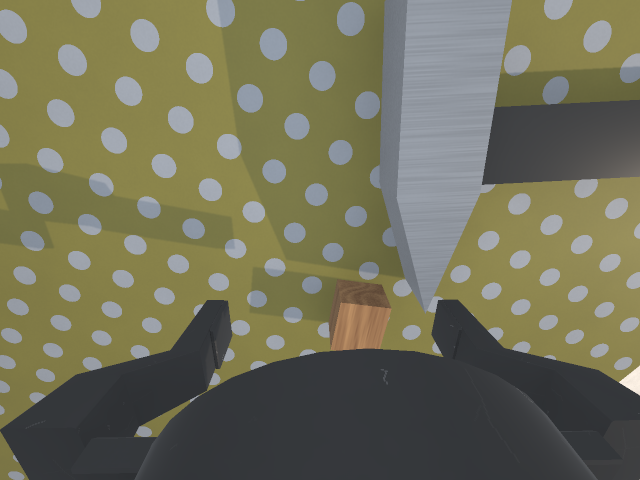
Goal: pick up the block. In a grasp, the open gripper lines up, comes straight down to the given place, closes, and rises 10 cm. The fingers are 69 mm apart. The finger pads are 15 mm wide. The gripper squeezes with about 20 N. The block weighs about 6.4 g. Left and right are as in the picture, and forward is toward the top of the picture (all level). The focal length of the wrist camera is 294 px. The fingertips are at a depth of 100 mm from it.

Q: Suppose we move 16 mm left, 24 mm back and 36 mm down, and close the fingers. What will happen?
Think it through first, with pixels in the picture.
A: Open fingertips: [223, 311] and [366, 310]
Their height above the table: 4 mm
Way in: a finger hits the block at [374, 318].
Answer: A finger hits the block on the way in.

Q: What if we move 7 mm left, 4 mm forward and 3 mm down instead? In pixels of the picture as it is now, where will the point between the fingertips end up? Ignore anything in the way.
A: [313, 303]

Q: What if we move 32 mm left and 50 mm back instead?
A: [250, 421]

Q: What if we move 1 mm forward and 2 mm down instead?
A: [331, 311]

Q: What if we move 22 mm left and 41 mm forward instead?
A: [258, 199]

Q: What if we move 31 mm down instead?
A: [328, 273]
